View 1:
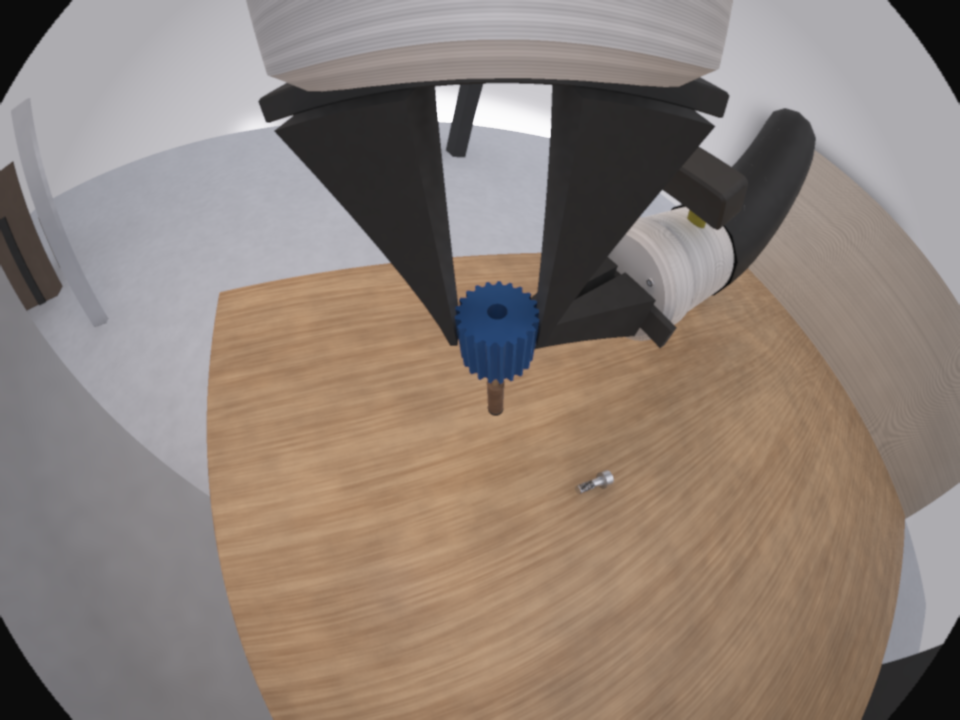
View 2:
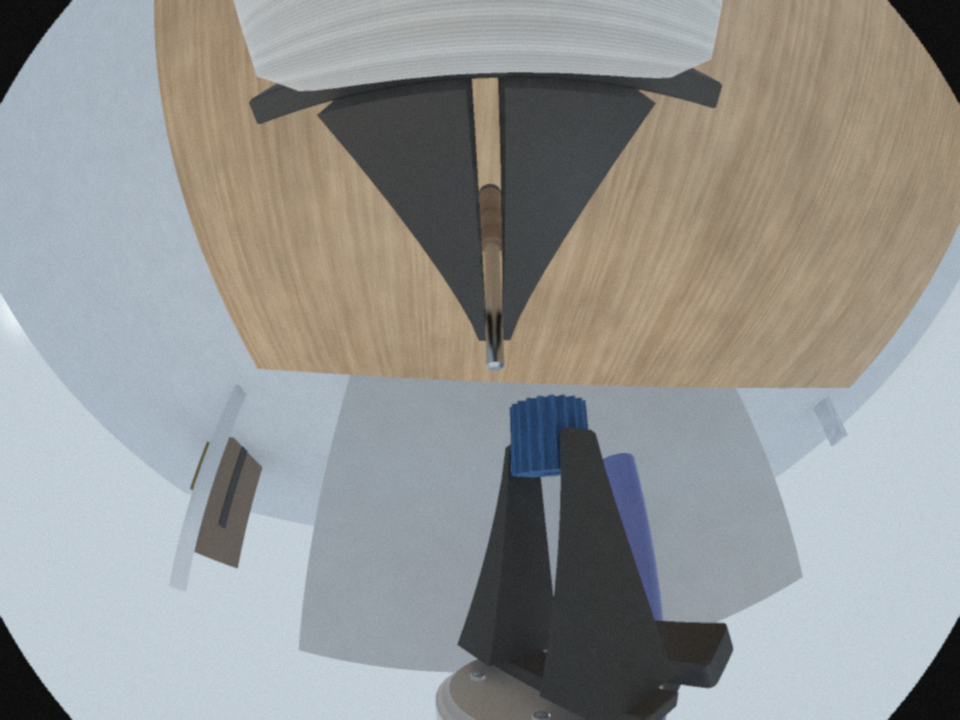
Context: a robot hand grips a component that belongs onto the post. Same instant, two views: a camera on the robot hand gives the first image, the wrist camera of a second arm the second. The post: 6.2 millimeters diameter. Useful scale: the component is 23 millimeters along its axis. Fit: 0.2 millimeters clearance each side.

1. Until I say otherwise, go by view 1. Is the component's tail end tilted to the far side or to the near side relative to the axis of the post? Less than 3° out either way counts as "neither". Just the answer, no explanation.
neither
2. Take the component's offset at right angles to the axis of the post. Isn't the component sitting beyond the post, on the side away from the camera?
No
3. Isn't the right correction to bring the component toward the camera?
No
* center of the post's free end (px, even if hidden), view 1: [495, 323]
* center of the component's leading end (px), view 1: [497, 351]
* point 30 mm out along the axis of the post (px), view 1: [494, 273]
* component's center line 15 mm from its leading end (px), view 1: [497, 327]
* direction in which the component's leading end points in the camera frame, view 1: [0.04, 0.52, 0.85]
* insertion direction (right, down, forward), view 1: [0.04, 0.52, 0.85]
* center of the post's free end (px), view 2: [495, 368]
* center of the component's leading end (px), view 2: [547, 406]
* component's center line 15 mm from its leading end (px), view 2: [550, 448]
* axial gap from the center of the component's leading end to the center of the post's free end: 10.4 mm
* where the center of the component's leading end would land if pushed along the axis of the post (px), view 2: [545, 379]
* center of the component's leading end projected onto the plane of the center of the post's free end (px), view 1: [497, 365]
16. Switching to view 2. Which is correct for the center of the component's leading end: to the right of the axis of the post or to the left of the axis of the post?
right
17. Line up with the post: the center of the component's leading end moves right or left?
left
